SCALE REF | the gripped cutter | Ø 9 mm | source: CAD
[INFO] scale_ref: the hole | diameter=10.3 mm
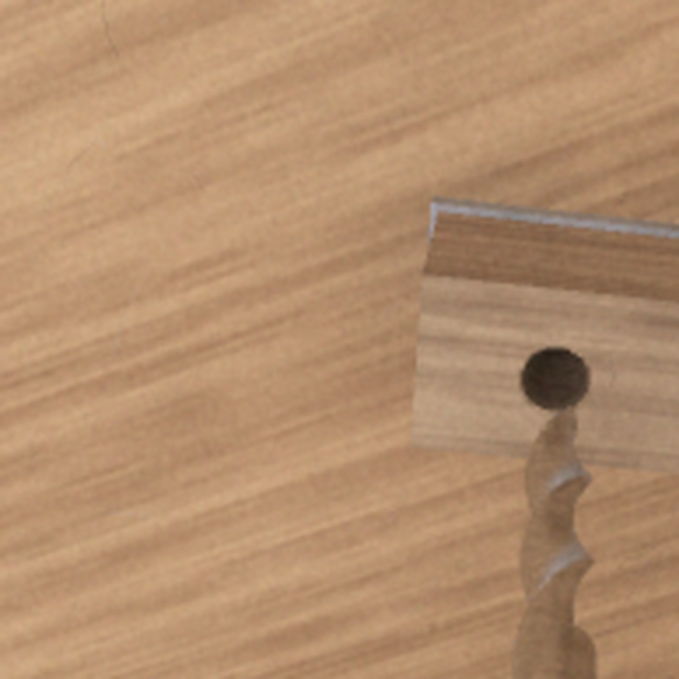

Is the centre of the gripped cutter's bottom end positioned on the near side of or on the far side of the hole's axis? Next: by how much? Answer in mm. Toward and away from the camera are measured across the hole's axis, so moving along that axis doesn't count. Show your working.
Leading end at (560, 436), hole at (555, 381)
Gap along the axis ≈ 22.4 mm
Pushed straight in, it lands at (561, 375)
Its miss has a component of 6.2 px to the near side
Scale that way ≈ 6.16 px/mm
Offset = 6.2 / 6.16 = 1.0 mm
Answer: 1.0 mm to the near side
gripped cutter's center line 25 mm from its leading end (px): (558, 519)
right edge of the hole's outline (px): (589, 382)
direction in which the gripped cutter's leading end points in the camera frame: [-0.02, -0.48, 0.87]
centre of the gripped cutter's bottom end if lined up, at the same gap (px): (553, 443)
